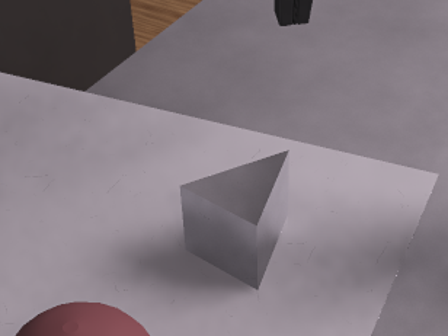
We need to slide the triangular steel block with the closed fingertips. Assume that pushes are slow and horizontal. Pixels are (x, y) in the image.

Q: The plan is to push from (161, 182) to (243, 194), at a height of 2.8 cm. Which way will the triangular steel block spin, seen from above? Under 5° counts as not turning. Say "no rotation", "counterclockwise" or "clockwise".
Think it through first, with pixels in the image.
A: In the image, it goes mostly right.
The center of mass is at (243, 219). Projected to the push's height, it's at (243, 207).
The push's line passes above the center of mass.
Pushing right, above the center of mass, turns it clockwise.
Answer: clockwise
